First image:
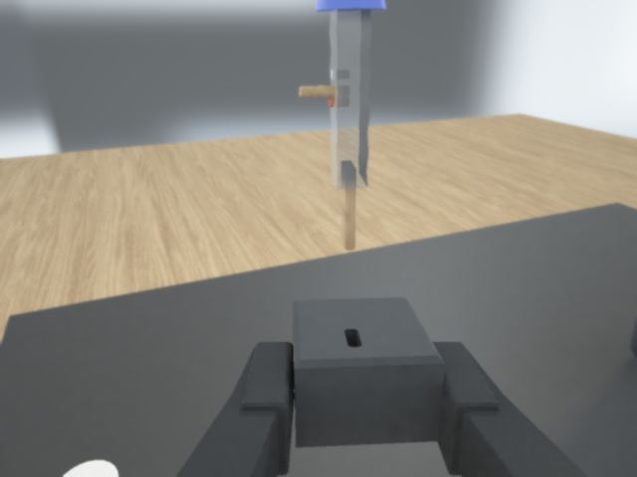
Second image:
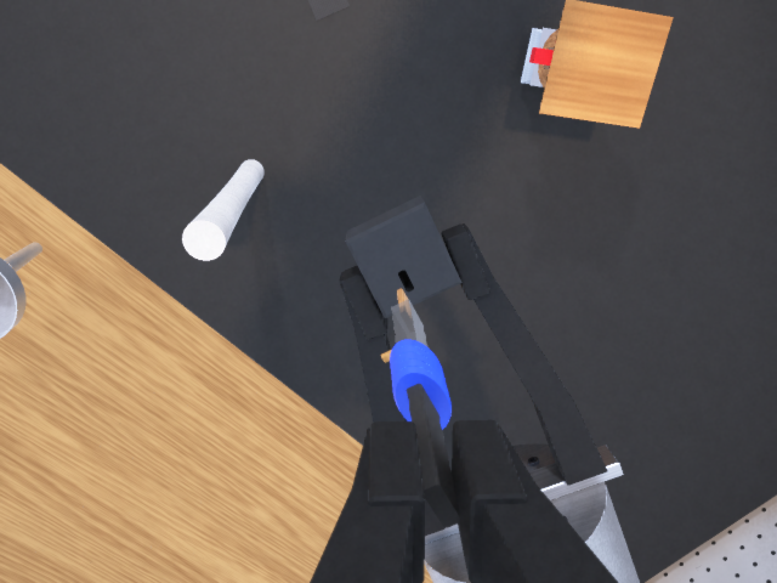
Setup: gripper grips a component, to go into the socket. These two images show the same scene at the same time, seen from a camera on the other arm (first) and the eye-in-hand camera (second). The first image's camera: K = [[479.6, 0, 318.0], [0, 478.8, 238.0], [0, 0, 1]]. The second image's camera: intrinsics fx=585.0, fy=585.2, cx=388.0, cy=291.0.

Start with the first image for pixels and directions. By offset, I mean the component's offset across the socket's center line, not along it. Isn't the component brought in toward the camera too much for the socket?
No
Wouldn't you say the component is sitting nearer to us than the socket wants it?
No
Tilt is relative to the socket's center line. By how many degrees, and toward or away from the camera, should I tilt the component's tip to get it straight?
7 degrees, toward the camera.
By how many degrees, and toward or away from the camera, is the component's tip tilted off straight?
7 degrees, away from the camera.
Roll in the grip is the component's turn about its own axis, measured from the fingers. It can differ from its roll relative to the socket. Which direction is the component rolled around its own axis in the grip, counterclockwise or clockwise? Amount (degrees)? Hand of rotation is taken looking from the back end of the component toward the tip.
Counterclockwise, 27°
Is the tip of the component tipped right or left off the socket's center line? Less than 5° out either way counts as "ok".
ok
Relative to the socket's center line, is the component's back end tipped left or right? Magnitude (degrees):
Left, 1°
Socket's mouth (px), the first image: (352, 337)
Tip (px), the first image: (347, 243)
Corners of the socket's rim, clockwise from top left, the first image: (343, 329), (357, 328), (362, 346), (348, 347)
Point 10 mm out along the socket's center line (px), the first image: (353, 292)
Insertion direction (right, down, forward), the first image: [0.00, 0.96, 0.29]
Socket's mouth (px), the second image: (406, 281)
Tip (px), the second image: (404, 298)
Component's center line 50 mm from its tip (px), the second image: (421, 391)
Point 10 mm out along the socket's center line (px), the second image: (407, 289)
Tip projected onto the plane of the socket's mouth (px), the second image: (401, 280)
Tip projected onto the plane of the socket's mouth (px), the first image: (346, 335)
